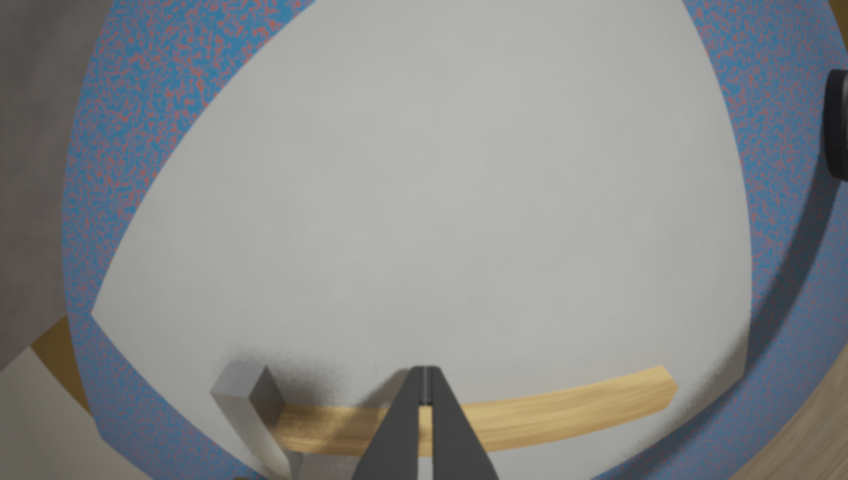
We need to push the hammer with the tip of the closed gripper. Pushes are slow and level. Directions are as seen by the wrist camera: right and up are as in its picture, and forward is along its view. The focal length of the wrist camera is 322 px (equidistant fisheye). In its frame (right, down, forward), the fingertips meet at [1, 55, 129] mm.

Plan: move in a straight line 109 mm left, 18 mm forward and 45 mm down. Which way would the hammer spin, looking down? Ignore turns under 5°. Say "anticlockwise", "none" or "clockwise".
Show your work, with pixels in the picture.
The push goes from [425, 368] to [239, 411].
In the picture, it goes mostly left.
The center of mass is at [291, 428].
The push's line passes above the center of mass.
Pushing left, above the center of mass, turns it counterclockwise.
Answer: anticlockwise
